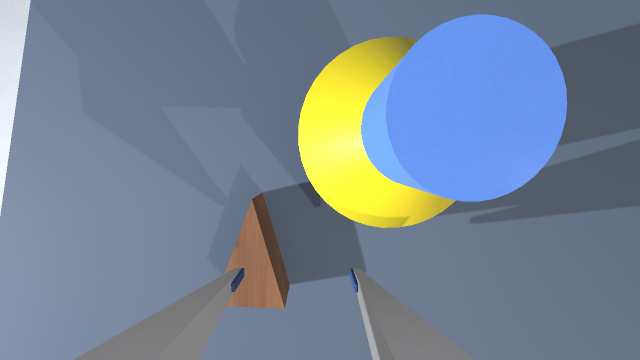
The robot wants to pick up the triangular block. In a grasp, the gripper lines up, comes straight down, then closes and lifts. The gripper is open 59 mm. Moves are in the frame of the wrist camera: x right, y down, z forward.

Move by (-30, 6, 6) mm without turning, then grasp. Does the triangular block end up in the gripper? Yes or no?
No

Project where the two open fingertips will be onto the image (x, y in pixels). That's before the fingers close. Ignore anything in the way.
(196, 277) and (297, 277)

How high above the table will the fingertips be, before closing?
37 mm
